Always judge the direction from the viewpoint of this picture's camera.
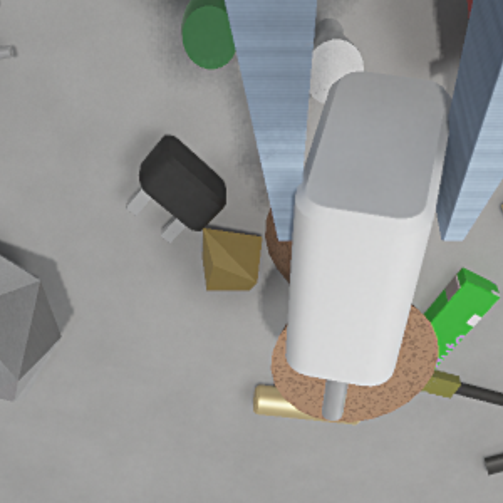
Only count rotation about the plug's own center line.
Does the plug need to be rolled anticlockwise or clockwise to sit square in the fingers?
anticlockwise
